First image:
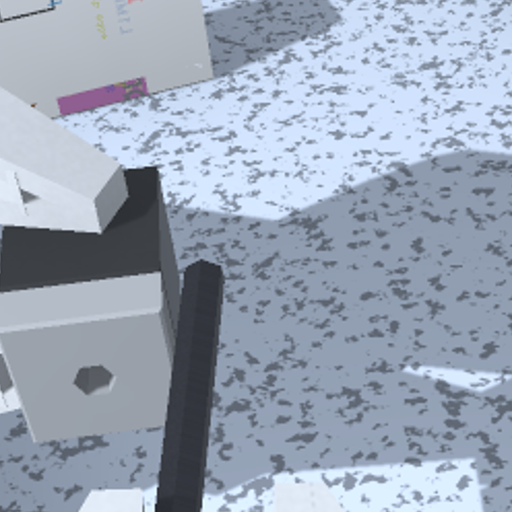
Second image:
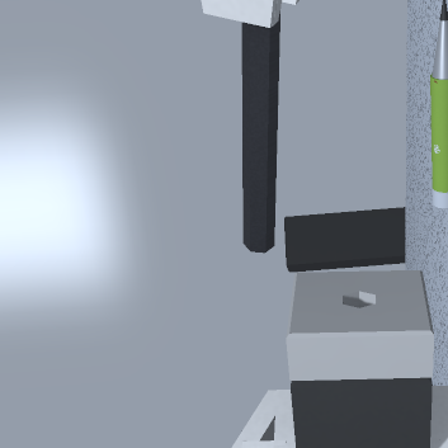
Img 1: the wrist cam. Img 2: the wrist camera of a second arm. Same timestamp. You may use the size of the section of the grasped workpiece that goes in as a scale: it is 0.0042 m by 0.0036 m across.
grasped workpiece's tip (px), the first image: [205, 272]
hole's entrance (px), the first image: [94, 380]
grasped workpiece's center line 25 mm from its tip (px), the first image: [181, 479]
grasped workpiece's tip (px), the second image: [258, 246]
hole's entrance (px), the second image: [359, 299]
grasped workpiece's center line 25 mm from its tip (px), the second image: [260, 49]
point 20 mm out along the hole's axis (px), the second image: [354, 128]
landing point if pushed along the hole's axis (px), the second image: [259, 256]
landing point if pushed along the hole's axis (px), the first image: [204, 263]
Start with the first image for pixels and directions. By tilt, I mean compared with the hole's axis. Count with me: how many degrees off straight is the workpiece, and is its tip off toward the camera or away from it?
8 degrees, toward the camera.
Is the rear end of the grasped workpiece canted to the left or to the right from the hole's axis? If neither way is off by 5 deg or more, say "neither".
left
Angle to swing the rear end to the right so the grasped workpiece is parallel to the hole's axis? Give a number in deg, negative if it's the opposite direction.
7
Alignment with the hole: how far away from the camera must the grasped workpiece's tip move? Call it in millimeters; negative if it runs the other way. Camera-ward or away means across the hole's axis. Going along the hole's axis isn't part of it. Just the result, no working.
15
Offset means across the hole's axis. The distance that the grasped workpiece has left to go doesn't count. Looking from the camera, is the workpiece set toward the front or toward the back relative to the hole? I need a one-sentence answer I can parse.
It is set toward the front.
